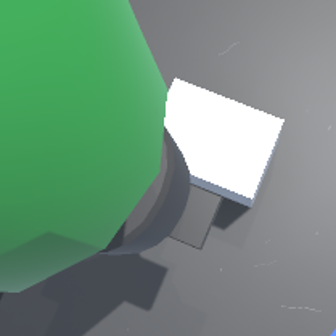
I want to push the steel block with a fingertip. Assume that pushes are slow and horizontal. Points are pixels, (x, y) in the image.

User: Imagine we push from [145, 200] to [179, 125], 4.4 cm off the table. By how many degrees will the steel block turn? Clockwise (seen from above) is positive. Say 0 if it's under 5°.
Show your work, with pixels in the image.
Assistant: In the image, it goes mostly up.
The center of mass is at [215, 146]. Projected to the push's height, it's at [213, 140].
The push's line passes left of the center of mass.
Pushing up, left of the center of mass, turns it clockwise.
Answer: 38
